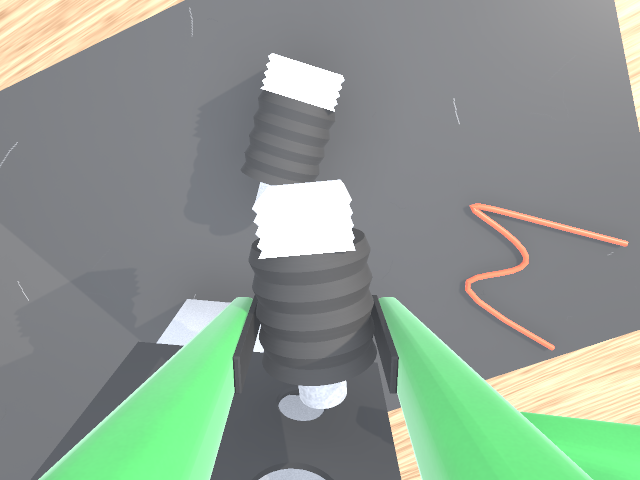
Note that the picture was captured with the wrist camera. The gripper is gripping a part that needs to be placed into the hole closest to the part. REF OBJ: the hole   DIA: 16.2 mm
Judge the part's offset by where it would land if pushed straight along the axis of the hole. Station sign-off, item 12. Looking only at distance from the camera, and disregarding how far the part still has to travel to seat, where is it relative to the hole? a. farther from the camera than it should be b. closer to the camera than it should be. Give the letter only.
b
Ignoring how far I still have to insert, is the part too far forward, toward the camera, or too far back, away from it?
It's too far forward.
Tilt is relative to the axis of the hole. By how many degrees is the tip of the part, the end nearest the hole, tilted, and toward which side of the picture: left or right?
10° to the right
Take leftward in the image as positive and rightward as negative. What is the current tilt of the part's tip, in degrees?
-10°
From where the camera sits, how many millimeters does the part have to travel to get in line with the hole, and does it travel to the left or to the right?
7 mm, to the left
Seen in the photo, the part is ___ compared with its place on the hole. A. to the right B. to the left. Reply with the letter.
A
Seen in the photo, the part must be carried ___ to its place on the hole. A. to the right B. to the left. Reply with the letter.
B
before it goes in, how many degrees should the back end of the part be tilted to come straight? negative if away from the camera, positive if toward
+3°
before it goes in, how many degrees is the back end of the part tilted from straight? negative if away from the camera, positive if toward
-3°
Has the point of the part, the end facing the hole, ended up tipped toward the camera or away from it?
Toward the camera
